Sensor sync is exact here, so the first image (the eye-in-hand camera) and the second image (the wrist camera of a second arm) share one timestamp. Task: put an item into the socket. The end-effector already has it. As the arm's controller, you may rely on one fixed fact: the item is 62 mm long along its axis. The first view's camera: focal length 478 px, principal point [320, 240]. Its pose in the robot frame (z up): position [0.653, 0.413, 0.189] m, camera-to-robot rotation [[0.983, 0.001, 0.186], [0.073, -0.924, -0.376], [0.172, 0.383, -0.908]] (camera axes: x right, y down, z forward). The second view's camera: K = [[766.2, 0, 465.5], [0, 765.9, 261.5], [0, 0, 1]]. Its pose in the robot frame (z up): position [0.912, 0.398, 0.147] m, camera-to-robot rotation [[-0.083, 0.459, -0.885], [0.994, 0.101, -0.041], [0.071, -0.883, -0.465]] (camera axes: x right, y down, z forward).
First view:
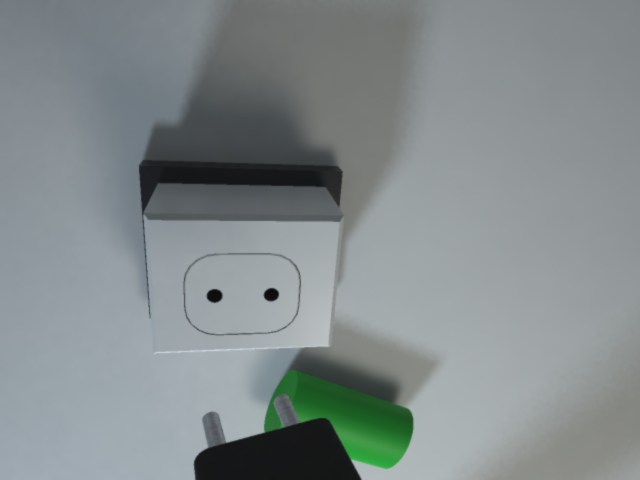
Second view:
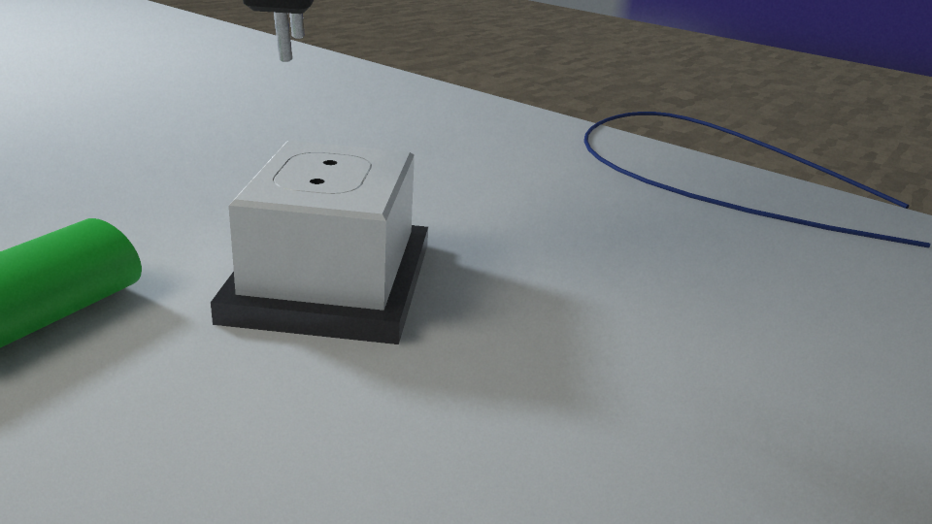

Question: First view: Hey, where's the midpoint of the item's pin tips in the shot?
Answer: [246, 408]

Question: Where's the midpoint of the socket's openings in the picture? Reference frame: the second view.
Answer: [323, 171]

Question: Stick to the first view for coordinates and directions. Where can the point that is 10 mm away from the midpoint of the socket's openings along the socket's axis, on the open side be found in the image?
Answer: [244, 310]

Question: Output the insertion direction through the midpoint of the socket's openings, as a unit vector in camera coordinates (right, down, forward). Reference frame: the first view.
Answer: [-0.17, -0.38, 0.91]

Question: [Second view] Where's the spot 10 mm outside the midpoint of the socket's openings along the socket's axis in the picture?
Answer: [323, 145]

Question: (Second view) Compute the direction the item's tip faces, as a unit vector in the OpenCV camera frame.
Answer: [-0.05, 0.77, 0.63]

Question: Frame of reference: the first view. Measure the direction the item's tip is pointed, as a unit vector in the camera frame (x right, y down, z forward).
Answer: [-0.36, -0.38, 0.85]

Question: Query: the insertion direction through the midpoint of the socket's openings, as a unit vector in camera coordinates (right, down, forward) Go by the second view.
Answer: [-0.07, 0.88, 0.46]

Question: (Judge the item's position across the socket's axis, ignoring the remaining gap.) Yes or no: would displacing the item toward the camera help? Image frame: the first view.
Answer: Yes

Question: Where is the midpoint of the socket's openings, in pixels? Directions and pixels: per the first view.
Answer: [243, 295]

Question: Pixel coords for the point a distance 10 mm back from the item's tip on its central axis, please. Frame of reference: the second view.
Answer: [289, 18]

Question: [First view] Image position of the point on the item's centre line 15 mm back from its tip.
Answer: [261, 450]

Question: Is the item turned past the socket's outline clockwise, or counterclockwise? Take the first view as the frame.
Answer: counterclockwise

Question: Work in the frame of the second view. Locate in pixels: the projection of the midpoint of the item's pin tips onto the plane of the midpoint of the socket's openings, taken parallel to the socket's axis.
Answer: [296, 168]

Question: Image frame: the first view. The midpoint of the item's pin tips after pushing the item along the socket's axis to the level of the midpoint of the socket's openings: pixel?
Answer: [242, 320]

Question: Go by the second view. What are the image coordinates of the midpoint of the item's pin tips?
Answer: [292, 48]

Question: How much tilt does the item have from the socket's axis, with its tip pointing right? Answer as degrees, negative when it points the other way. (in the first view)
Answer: -12

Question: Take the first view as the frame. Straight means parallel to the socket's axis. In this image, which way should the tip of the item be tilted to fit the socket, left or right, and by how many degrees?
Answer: Right, 12 degrees
